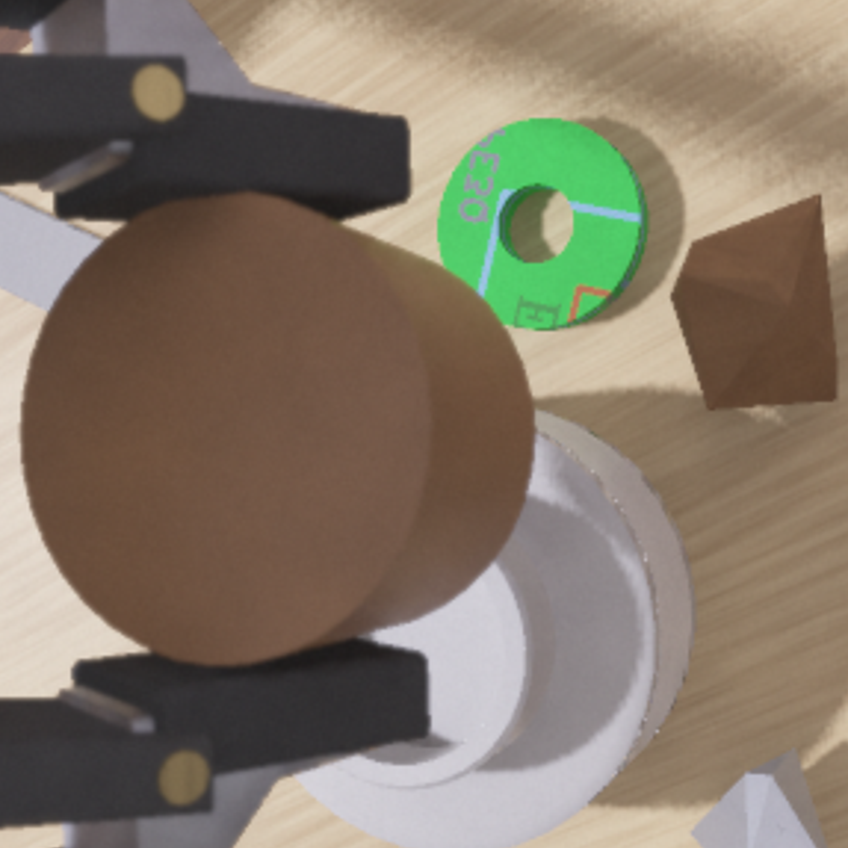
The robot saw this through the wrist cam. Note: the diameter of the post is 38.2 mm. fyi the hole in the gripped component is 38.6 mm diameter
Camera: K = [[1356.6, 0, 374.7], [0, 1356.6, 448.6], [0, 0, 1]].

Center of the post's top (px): (390, 645)
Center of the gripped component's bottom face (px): (350, 437)
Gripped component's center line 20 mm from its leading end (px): (266, 431)
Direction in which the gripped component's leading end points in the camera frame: [0.40, 0.02, 0.91]
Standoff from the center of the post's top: 23 mm
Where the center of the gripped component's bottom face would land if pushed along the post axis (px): (427, 433)
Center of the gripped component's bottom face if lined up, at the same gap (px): (310, 677)
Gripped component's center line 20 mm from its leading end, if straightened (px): (265, 441)
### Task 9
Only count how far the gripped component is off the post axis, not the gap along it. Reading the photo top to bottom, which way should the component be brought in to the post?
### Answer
Toward the bottom
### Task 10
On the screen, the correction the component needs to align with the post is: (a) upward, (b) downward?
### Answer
(b) downward
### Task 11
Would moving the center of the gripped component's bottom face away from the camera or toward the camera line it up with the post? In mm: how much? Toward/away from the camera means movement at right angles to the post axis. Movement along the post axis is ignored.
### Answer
12 mm away
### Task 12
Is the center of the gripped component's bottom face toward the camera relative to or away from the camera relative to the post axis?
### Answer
Toward
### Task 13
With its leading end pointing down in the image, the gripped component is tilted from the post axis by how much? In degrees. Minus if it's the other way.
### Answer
3
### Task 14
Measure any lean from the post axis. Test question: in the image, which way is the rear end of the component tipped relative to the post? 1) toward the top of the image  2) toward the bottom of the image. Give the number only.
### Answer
1
